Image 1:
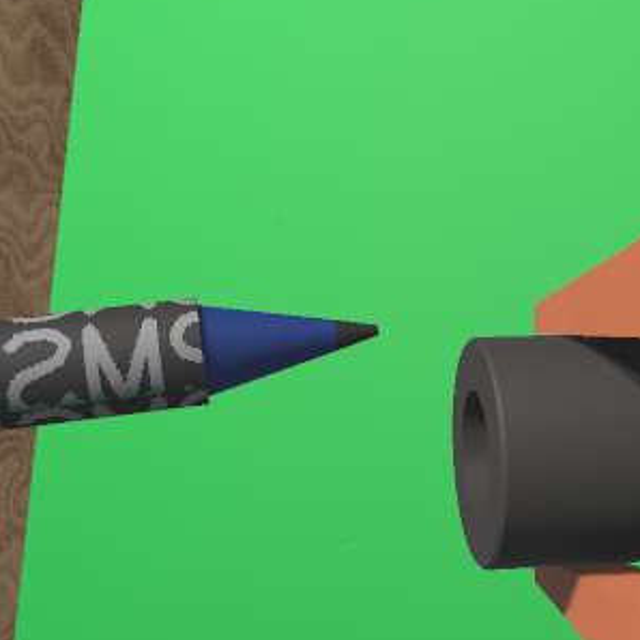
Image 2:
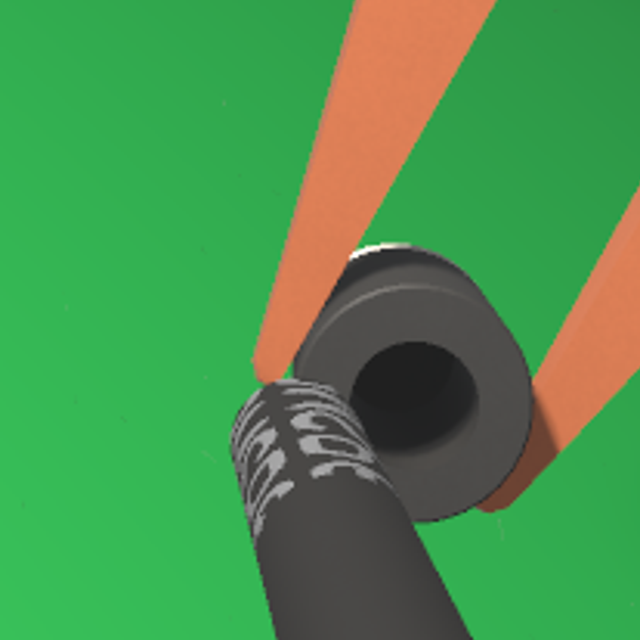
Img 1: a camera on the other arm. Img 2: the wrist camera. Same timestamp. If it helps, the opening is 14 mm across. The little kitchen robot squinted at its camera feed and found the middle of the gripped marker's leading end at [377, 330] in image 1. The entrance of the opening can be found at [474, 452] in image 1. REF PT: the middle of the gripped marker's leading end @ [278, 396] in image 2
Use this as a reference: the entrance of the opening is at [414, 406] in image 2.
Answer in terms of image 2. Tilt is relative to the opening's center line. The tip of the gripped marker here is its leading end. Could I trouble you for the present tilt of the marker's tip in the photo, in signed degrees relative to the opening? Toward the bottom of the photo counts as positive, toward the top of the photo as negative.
-2°

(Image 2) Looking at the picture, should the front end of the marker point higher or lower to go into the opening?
lower

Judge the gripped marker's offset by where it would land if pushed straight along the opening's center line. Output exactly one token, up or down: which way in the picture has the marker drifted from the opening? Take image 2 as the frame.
up

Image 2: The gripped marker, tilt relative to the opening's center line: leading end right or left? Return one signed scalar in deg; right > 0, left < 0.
-5
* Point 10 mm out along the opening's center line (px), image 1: [386, 455]
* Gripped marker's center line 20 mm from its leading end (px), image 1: [204, 350]
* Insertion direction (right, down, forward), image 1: [0.99, -0.02, 0.12]
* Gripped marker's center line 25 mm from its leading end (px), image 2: [301, 455]
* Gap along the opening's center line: 0.0100 m
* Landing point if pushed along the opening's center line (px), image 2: [279, 379]
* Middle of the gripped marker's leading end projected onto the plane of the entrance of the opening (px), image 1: [462, 327]
